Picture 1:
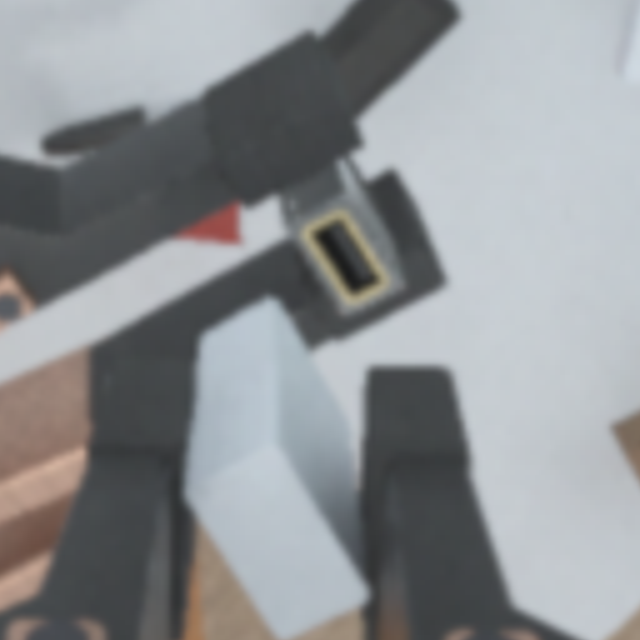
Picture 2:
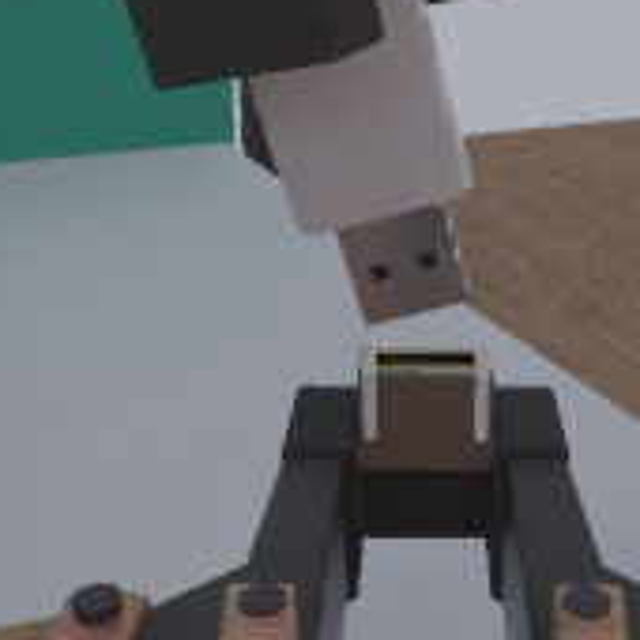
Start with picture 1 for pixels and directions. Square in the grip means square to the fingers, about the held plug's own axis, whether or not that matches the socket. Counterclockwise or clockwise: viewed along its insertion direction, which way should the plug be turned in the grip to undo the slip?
It should be turned clockwise in the grip.

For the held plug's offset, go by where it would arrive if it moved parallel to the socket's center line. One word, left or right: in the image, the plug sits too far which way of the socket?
left

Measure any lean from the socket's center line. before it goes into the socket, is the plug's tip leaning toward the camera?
no

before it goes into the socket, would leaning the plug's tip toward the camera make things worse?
no

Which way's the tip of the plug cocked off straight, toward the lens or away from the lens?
Away

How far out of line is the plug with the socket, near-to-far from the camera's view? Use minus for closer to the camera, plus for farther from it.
+2.6 mm

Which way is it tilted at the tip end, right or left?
right

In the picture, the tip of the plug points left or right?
right
